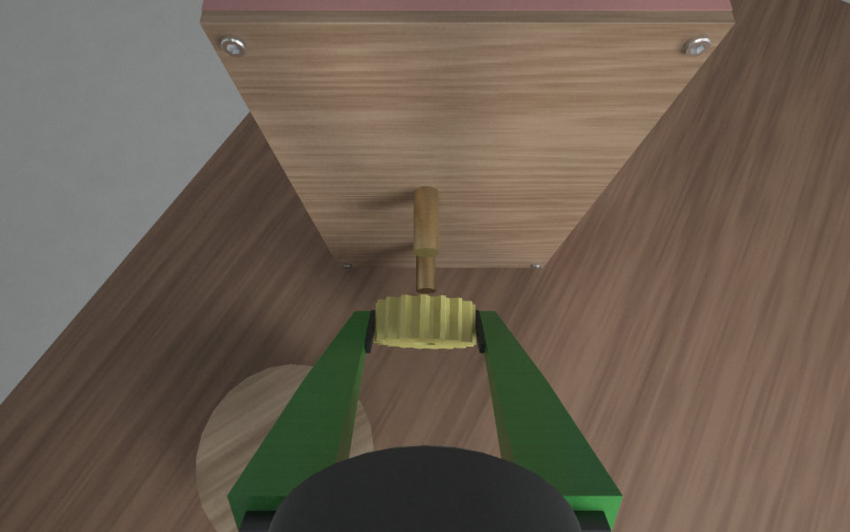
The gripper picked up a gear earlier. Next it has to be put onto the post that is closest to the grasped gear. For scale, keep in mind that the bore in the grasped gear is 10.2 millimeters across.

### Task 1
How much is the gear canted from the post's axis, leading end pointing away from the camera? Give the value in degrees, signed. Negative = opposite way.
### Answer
-2.9
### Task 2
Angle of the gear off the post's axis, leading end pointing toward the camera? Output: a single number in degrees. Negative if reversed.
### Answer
2.9
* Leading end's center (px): (425, 305)
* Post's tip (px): (426, 291)
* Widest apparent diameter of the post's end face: 20 px
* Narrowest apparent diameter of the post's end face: 6 px
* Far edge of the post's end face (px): (425, 293)
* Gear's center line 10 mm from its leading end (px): (425, 326)
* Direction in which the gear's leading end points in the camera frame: [0.03, -0.96, 0.28]
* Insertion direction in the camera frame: [0.00, -0.94, 0.33]
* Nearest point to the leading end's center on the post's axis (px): (426, 306)
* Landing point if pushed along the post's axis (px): (425, 289)
